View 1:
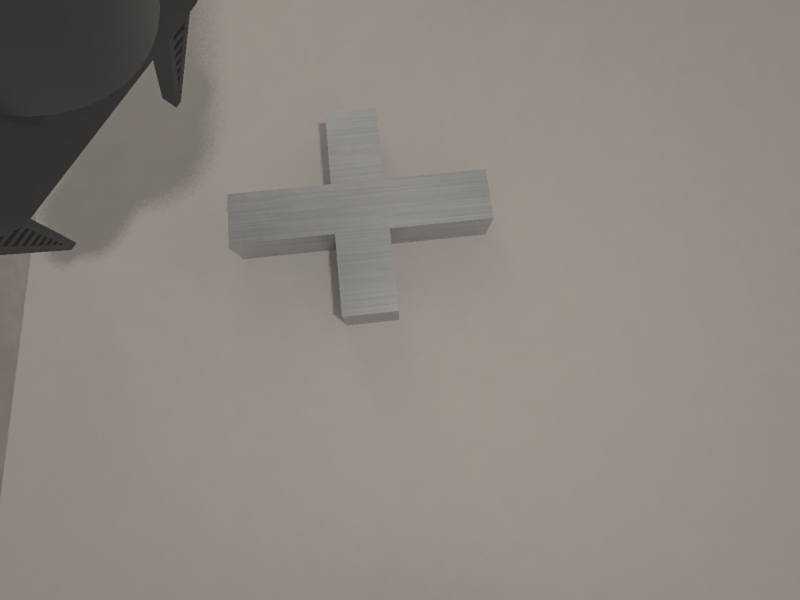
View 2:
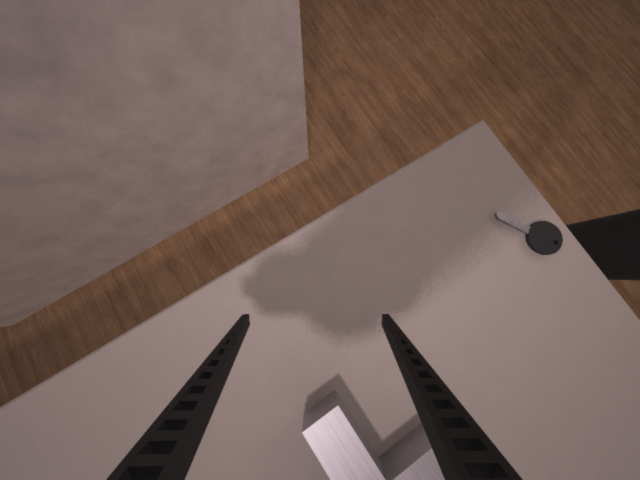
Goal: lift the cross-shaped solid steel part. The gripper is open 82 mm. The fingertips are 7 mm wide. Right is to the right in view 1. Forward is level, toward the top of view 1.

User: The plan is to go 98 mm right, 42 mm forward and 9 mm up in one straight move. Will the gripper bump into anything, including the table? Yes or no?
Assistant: No
